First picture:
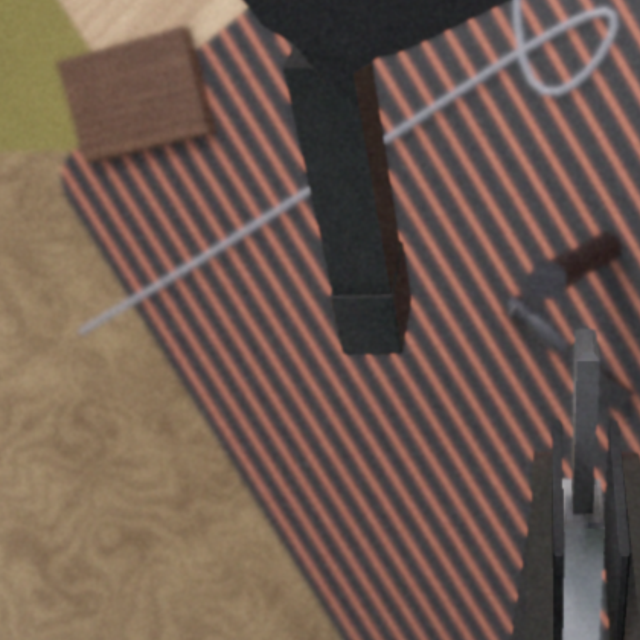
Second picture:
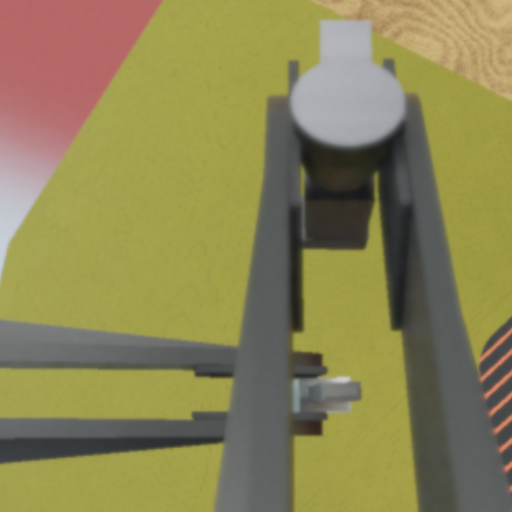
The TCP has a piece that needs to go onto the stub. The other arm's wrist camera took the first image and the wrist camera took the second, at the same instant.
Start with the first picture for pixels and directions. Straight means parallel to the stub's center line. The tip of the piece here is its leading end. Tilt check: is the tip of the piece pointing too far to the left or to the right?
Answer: right

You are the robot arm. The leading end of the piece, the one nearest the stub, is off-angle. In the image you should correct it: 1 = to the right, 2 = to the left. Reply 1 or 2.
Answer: 2

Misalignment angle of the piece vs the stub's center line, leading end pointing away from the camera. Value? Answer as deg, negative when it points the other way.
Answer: 4

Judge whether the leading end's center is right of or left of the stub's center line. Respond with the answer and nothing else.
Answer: left

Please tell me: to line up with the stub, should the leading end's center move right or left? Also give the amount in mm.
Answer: right, 25.8 mm

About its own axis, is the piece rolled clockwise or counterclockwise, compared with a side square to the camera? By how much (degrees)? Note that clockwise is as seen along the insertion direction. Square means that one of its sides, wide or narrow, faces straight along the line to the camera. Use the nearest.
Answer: clockwise, 14°
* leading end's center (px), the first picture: (378, 326)
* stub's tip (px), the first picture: (587, 340)
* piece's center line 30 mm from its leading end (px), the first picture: (336, 102)
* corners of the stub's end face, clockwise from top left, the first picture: (580, 328), (591, 328), (593, 352), (582, 352)
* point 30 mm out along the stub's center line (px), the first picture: (594, 116)
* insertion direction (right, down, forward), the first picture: [0.00, 0.79, 0.61]
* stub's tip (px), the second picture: (342, 391)
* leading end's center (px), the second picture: (333, 228)
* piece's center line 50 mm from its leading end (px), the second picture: (342, 149)
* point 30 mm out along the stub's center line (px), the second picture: (365, 385)
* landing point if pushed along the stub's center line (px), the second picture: (331, 231)
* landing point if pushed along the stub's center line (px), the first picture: (381, 348)

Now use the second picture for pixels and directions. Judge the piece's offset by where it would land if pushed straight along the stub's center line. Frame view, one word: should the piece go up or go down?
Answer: down
